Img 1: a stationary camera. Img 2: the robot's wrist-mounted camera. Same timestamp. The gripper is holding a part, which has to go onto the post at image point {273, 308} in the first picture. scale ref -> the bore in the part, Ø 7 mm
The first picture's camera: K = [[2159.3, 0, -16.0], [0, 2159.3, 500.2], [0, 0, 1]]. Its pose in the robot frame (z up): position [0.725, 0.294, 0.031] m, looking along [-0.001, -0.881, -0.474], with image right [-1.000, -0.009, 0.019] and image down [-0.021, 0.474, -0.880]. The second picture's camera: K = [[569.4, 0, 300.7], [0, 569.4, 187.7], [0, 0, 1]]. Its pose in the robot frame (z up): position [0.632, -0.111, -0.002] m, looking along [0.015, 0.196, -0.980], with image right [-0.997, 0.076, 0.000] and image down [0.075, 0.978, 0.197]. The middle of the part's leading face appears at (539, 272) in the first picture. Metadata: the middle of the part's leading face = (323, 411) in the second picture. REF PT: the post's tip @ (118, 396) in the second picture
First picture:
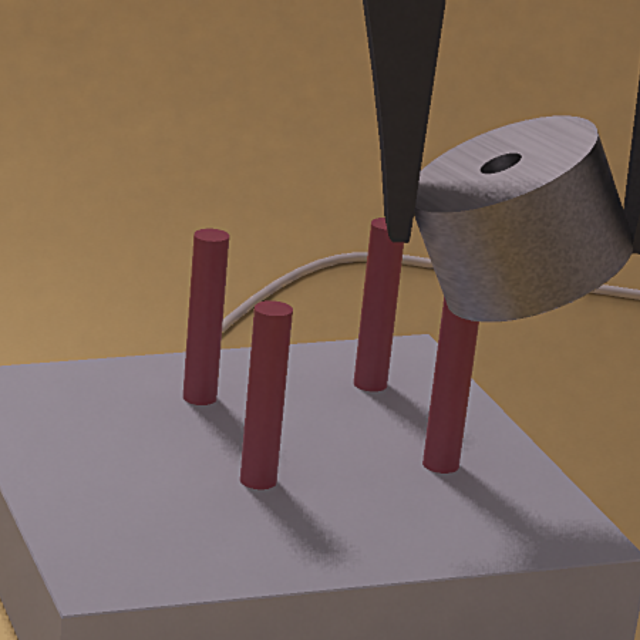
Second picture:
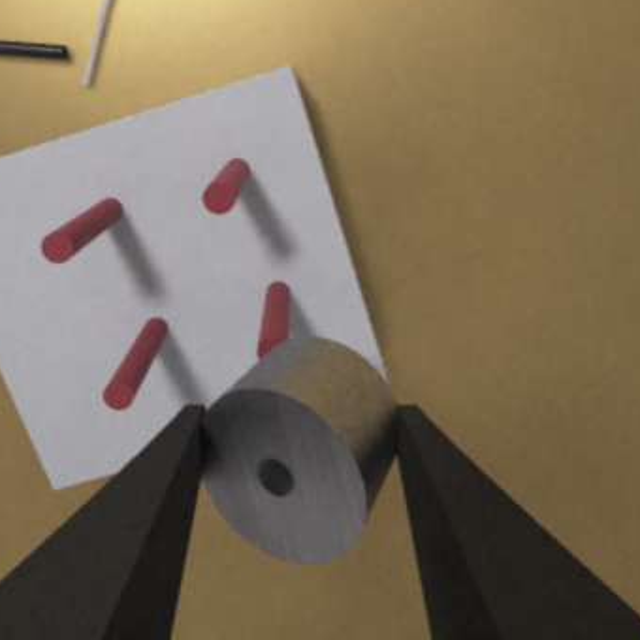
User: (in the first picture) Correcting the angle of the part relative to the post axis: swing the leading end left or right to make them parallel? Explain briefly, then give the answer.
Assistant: Leading end at (539, 272)
20 mm back along its center line: (502, 168)
If it were straight, that would be at (556, 159)
The difference has a component of 52.5 px left
At about 6.25 px/mm, that's 52.5 / 6.25 = 8.4 mm
Its rear end leans asin(8.4 / 20) = 25° that way, so its leading end points right
So: Left
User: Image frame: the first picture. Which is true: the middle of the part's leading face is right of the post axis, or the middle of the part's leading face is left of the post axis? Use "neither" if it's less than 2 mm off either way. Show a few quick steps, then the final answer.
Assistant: Leading end at (539, 272), post at (273, 308)
Gap along the axis ≈ 8.2 mm
Pushed straight on, it lands at (532, 317)
Its miss has a component of 257.9 px right
Scale that way ≈ 5.97 px/mm
Offset = 257.9 / 5.97 = 43.2 mm
So: Right
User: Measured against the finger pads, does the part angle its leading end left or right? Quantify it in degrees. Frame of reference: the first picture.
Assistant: Right, 25 degrees
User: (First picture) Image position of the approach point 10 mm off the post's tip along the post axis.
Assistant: (278, 253)
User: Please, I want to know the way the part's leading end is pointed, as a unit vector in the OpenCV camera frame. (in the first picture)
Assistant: [0.41, 0.82, 0.41]
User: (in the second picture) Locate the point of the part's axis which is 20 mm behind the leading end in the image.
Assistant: (277, 474)
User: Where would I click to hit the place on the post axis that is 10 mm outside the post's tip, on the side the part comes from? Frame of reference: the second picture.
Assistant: (102, 424)
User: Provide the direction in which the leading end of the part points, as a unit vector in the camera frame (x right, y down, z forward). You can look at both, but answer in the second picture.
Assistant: [0.43, -0.19, 0.89]
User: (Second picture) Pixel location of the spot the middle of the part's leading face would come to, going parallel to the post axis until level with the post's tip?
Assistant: (322, 388)
